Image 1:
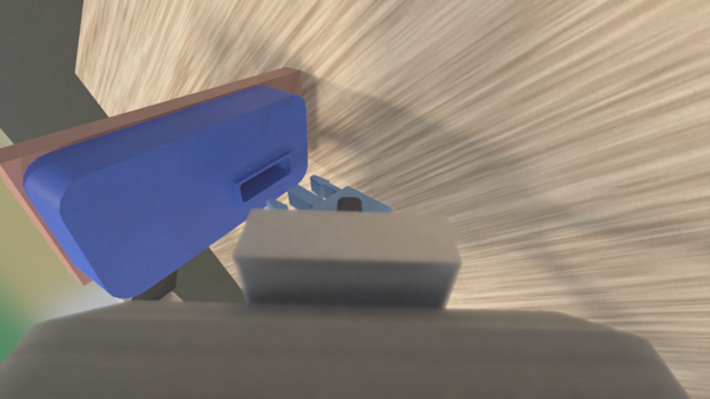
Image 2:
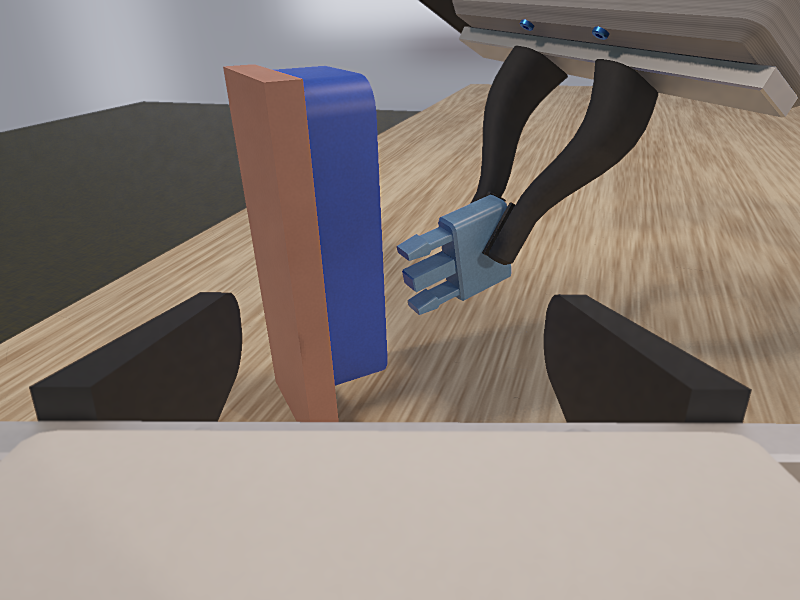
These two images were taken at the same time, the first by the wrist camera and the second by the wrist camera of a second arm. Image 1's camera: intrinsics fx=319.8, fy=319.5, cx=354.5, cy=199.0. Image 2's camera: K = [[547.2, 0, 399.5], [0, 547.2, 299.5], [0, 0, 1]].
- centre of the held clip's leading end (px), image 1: (292, 194)
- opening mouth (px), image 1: (267, 178)
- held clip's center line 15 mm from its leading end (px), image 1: (316, 208)
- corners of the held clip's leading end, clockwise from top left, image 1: (266, 200), (314, 174), (315, 188), (269, 215)
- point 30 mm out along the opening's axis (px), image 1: (324, 202)
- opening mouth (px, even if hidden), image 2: (370, 282)
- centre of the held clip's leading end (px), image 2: (408, 281)
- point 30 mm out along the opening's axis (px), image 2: (445, 263)
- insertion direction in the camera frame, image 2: [-0.89, 0.24, -0.39]
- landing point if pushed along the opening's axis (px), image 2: (375, 290)
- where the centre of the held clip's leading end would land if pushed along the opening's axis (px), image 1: (270, 184)
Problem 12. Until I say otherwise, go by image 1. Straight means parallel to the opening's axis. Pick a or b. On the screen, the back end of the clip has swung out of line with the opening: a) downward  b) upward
a
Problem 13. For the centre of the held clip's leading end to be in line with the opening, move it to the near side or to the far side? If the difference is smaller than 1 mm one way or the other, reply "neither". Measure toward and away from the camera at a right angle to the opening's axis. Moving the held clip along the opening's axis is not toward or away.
near side
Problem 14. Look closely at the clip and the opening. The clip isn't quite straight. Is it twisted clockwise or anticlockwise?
anticlockwise
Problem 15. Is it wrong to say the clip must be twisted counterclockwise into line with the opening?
Yes
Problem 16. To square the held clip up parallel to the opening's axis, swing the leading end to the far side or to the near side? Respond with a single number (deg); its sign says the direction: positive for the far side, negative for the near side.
-10
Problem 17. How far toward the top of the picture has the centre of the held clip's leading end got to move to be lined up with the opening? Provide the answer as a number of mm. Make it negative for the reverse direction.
2
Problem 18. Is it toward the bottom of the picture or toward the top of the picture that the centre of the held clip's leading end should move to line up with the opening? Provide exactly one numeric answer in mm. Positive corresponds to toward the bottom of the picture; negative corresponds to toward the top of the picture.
-2
